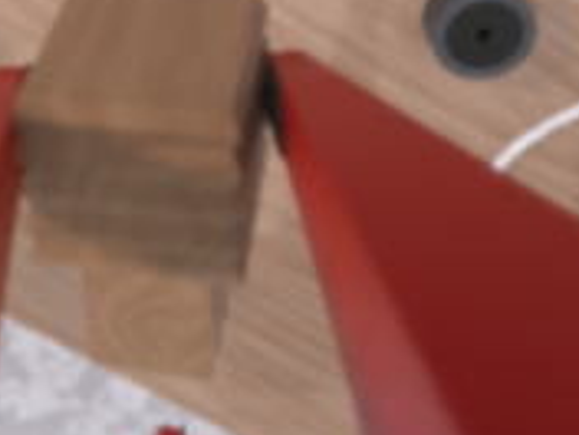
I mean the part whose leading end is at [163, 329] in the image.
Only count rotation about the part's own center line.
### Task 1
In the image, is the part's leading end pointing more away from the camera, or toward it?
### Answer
away

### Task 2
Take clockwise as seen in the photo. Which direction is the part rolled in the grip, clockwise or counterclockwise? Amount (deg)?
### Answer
clockwise, 13°
